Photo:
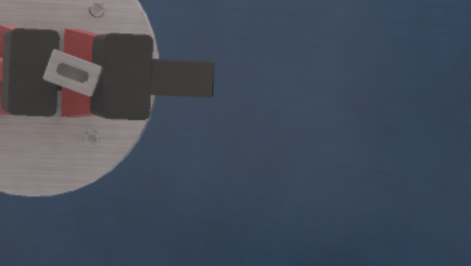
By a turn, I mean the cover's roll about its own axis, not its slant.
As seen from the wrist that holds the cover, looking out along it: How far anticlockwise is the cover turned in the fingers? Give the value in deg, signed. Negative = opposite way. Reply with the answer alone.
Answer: 17.7
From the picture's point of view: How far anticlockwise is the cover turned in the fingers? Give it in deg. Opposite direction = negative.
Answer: -17.7
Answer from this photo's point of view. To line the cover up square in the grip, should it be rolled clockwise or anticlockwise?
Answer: anticlockwise
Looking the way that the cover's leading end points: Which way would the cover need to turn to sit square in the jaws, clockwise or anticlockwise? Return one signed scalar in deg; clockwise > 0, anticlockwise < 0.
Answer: 17.7
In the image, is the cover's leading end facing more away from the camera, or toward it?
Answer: toward
